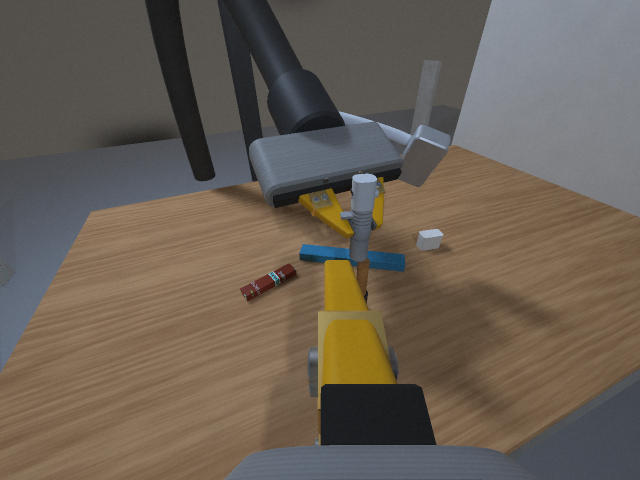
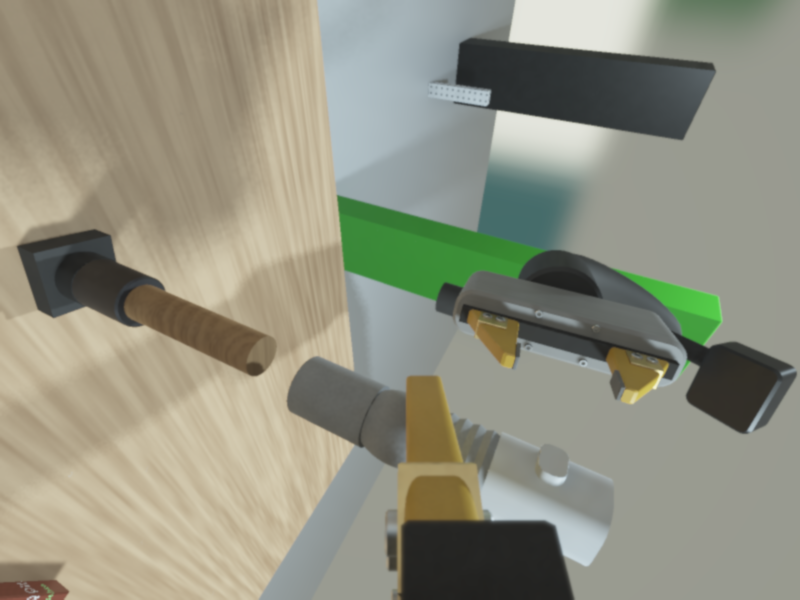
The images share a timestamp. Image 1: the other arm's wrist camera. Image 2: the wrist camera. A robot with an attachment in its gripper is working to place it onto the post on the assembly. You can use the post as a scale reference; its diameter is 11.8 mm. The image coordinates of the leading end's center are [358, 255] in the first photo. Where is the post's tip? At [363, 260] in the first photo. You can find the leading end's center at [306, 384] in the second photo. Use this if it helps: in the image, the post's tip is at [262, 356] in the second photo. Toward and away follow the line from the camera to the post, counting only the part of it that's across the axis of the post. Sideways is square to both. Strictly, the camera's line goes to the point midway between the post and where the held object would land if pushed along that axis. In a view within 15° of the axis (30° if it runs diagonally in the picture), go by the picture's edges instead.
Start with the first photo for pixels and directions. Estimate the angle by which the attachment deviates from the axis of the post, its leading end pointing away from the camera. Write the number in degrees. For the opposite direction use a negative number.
-0.4
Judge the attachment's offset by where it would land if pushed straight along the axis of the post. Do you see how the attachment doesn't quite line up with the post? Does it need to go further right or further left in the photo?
It needs to go further right.
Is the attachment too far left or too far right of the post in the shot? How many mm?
Left, 5.8 mm
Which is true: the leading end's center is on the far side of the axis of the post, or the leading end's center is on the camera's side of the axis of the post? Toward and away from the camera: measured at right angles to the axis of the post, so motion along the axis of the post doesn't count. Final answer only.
Camera's side
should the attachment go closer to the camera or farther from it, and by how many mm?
farther from the camera, 6.5 mm
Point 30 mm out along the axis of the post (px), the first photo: [366, 236]
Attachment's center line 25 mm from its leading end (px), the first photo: [359, 234]
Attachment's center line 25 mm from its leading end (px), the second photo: [383, 420]
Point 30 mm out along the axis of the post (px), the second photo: [356, 398]
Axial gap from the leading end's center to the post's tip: 11.4 mm
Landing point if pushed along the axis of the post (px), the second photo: [273, 369]
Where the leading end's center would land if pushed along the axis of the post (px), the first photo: [357, 264]
